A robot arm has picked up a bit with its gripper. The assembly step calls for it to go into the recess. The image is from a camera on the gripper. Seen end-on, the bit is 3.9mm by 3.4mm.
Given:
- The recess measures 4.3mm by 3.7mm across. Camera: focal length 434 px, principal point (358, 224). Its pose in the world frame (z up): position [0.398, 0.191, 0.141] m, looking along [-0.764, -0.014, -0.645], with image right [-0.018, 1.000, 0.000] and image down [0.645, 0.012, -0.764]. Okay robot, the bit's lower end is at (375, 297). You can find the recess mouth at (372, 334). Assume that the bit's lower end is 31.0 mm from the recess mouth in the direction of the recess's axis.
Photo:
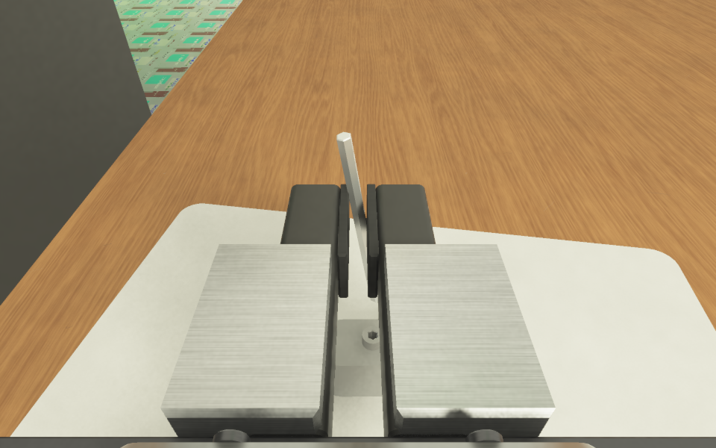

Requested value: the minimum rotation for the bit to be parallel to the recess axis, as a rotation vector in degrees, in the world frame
[-8, -7, 0]

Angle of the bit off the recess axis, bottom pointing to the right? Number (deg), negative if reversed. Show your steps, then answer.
Bottom at (375, 297)
50 mm back along its center line: (355, 196)
If it were straight, that would be at (379, 182)
The difference has a component of 23.6 px to the left
At about 3.57 px/mm, that's 23.6 / 3.57 = 6.6 mm
Its top leans asin(6.6 / 50) = 8° that way, so its bottom points to the right
So: 8

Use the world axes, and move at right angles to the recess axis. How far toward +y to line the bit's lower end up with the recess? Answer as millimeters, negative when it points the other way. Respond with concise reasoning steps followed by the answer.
Move to the right ≈ -0.5 mm, along [0.04, 1.00, 0.00]
Move further from the camera ≈ 6.4 mm, along [-1.00, 0.04, 0.00]
y: -0.5 × 1.0 + 6.4 × 0.04 = -0.2 mm
So: -0.2

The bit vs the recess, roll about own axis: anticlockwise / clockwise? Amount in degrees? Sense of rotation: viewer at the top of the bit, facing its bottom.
Unclear from this view: probably between 27 degrees clockwise and 3 degrees anticlockwise. A closer look or another angle would help.

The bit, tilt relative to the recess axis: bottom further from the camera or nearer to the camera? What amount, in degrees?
Further, 7 degrees

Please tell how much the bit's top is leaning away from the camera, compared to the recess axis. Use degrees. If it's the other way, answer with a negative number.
-7

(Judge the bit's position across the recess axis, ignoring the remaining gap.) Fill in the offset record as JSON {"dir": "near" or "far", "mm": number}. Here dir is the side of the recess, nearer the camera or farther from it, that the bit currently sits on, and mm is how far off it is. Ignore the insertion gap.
{"dir": "near", "mm": 6.4}

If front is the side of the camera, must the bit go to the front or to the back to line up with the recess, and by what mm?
To the back, 6.4 mm.
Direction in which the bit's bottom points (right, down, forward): [0.14, 0.68, 0.72]
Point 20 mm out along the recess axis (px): (373, 303)
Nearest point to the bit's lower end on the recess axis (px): (374, 284)
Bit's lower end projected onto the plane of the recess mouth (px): (373, 348)
